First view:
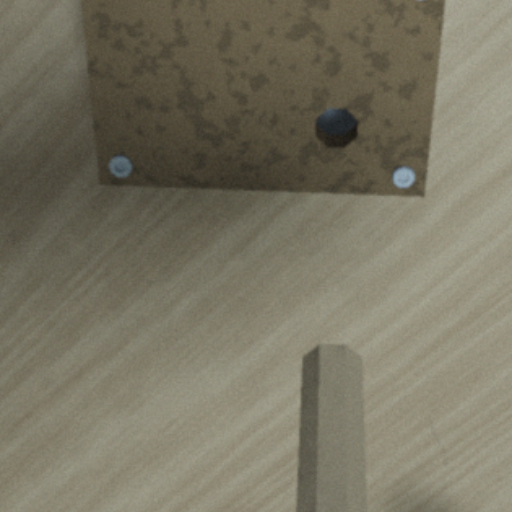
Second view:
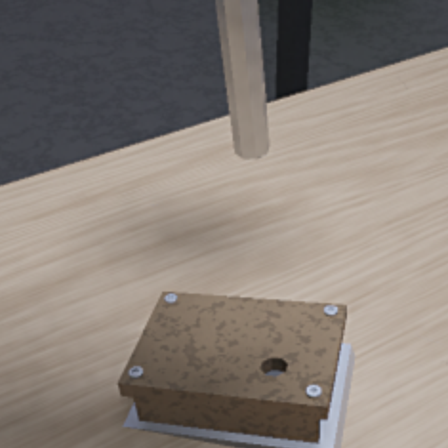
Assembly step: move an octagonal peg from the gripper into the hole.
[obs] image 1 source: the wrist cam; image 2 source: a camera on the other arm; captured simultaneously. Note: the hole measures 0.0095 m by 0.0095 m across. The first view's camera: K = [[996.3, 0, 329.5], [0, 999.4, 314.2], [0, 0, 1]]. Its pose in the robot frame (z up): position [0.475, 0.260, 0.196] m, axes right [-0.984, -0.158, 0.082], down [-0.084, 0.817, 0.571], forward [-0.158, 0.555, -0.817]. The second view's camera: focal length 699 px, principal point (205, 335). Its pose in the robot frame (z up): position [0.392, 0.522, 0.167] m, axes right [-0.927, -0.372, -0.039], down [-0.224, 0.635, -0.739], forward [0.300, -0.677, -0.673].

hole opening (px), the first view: (336, 128)
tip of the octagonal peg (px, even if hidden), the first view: (332, 363)
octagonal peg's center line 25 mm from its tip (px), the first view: (331, 485)
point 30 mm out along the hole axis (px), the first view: (337, 190)
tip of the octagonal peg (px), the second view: (252, 151)
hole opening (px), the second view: (274, 366)
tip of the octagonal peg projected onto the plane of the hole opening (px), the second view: (270, 369)
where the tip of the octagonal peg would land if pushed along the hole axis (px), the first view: (331, 134)

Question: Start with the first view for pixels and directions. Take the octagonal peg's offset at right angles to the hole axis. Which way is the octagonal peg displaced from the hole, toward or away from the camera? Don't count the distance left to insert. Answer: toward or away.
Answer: away

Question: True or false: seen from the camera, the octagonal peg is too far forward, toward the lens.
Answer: False

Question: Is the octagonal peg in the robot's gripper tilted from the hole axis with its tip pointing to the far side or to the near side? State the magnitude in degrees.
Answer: near side, 4 deg

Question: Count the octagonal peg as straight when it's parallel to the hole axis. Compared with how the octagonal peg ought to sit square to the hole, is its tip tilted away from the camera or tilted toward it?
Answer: Toward it

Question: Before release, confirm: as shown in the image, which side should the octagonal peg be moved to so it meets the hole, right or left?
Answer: Right

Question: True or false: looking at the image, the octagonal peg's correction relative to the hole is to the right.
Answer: True

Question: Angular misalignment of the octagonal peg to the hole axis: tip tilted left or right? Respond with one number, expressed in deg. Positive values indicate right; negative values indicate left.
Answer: 0

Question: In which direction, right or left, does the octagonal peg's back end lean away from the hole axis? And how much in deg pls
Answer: 0 deg
